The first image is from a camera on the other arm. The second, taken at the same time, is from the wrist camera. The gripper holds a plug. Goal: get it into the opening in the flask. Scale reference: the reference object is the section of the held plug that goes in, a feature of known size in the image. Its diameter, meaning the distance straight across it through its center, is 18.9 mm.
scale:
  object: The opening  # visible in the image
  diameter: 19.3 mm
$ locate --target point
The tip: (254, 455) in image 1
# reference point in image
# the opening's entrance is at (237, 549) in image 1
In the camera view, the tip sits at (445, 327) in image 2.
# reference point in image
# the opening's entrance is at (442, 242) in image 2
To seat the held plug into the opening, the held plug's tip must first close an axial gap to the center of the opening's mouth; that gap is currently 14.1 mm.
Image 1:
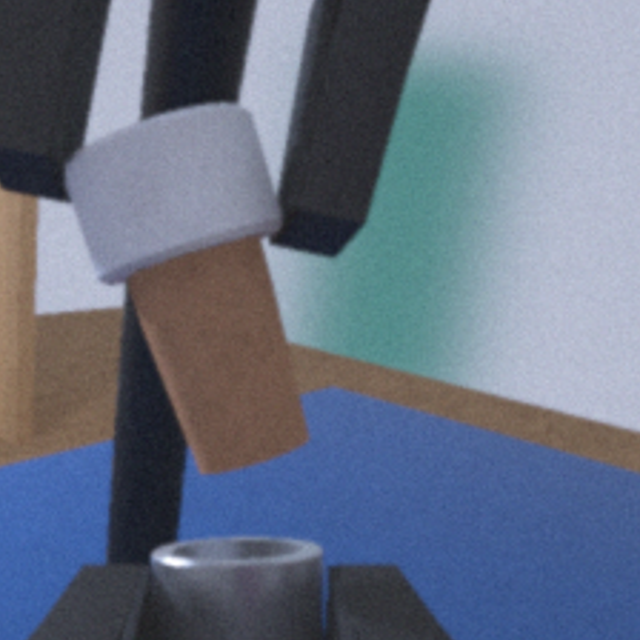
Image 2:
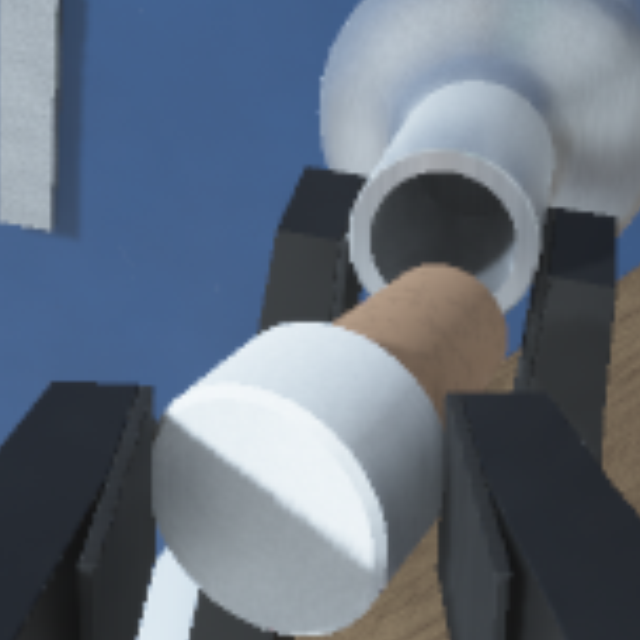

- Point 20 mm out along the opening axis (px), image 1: (233, 413)
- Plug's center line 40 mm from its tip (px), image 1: (166, 174)
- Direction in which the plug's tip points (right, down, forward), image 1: [0.30, 0.94, 0.14]
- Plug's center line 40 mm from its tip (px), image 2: (280, 492)
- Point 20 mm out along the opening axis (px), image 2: (422, 296)
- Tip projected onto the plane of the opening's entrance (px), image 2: (457, 287)
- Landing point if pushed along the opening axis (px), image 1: (257, 554)
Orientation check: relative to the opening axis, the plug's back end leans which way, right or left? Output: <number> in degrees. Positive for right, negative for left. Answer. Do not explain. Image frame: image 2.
-14.6
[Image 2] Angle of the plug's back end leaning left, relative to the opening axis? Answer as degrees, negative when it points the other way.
14.6
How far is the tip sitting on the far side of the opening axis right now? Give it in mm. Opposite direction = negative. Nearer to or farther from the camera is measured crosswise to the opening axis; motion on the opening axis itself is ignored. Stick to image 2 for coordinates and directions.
5.1
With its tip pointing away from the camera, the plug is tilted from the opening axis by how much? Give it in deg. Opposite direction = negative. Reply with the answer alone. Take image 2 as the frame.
-8.9
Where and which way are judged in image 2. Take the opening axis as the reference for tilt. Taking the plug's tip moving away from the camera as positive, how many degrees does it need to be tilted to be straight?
8.9°
